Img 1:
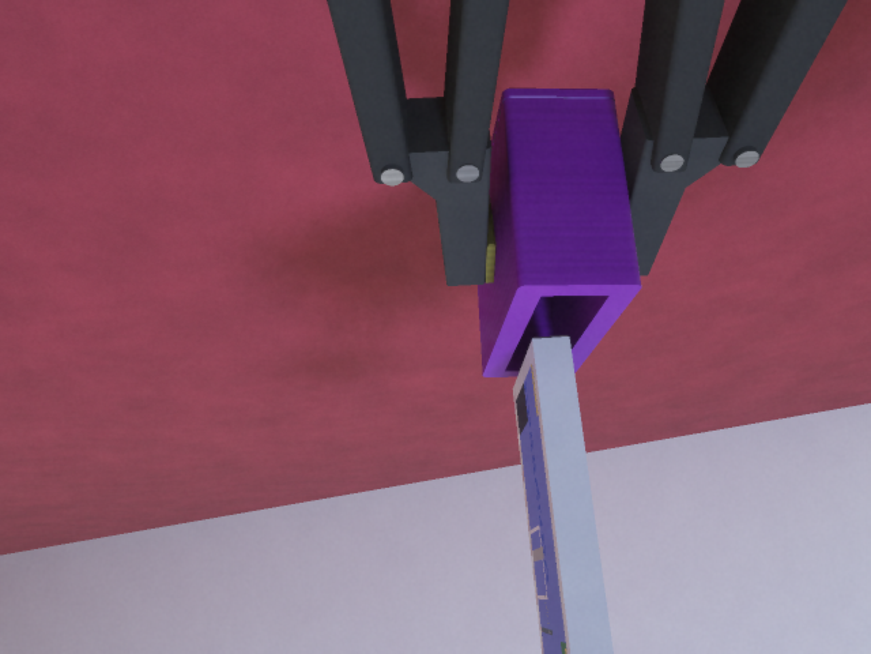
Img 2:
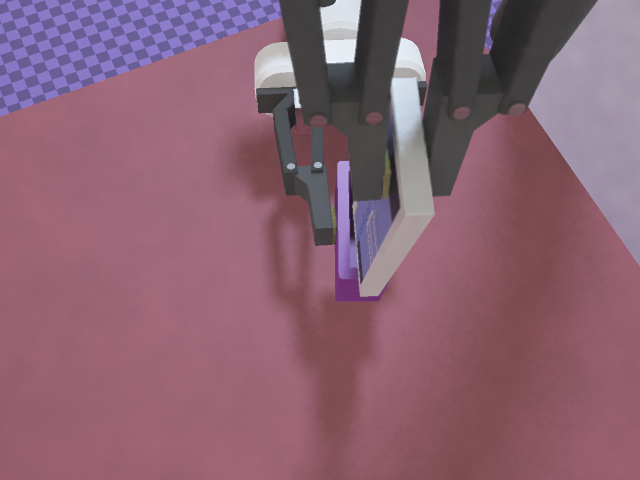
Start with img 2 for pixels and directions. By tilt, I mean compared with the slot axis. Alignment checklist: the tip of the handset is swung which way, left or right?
left
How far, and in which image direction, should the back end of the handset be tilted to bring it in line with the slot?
3° to the left
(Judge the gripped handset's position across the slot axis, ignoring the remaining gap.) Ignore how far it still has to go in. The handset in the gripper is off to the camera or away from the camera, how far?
To the camera, 16.6 mm.
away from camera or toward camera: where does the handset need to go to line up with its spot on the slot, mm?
away from camera, 16.6 mm
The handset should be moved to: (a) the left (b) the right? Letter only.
a
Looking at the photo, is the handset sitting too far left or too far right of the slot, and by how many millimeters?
Too far right, 4.4 mm
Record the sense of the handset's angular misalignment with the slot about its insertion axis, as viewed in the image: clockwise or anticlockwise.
anticlockwise
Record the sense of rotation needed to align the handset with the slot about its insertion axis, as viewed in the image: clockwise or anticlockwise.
clockwise
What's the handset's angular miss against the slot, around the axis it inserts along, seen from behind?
3 degrees counterclockwise
